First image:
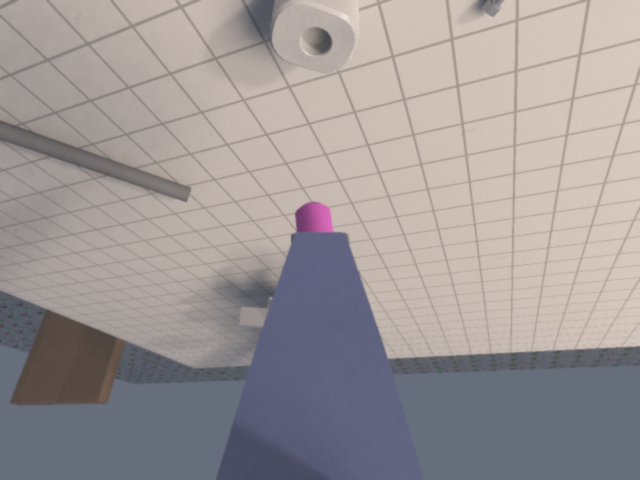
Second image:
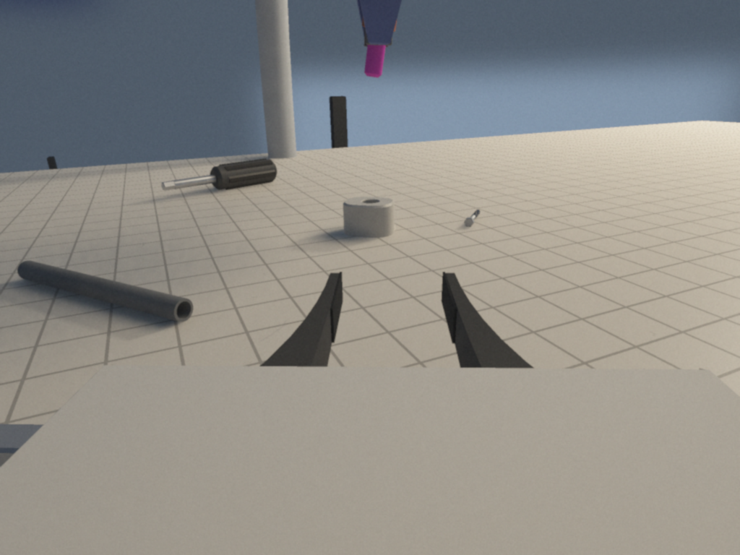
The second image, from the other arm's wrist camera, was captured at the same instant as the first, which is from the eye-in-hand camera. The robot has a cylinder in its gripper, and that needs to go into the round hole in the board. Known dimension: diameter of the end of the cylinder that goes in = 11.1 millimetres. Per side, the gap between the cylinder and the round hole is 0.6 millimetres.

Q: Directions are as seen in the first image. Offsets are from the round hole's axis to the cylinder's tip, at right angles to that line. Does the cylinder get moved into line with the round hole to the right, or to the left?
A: left
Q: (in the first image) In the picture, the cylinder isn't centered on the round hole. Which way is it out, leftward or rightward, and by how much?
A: Rightward, 3 mm
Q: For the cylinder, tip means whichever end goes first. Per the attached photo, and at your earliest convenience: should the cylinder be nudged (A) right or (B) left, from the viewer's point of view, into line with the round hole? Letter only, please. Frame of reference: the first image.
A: B
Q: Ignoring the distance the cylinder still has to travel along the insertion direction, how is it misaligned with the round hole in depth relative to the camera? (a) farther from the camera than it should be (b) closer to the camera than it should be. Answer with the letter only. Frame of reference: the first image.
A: a
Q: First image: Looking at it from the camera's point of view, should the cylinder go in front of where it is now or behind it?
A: front
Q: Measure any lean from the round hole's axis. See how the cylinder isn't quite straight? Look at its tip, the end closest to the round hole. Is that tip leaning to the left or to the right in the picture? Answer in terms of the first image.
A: Left
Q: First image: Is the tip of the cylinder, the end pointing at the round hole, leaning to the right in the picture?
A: No
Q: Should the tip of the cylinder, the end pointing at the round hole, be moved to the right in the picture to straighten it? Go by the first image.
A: Yes
